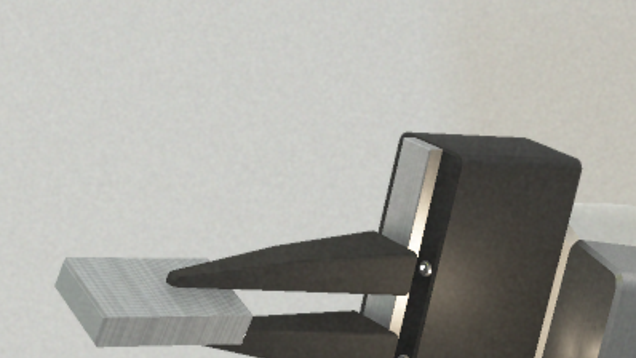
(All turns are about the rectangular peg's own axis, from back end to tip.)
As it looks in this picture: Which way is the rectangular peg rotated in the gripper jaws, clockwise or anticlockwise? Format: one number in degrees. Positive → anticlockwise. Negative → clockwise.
-16
